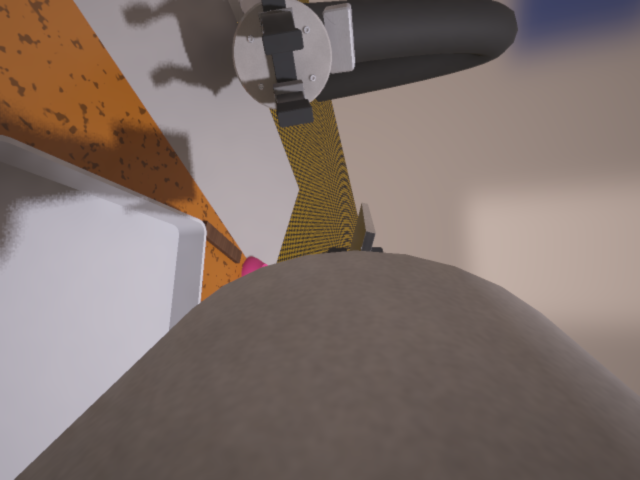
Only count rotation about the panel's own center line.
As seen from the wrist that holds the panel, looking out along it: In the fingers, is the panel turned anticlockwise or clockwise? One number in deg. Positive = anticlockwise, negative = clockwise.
-14
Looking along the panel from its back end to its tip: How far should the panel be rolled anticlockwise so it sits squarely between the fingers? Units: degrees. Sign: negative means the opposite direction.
14
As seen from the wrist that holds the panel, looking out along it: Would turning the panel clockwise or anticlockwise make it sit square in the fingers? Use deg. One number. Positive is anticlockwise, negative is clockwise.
14
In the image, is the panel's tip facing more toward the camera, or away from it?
Away
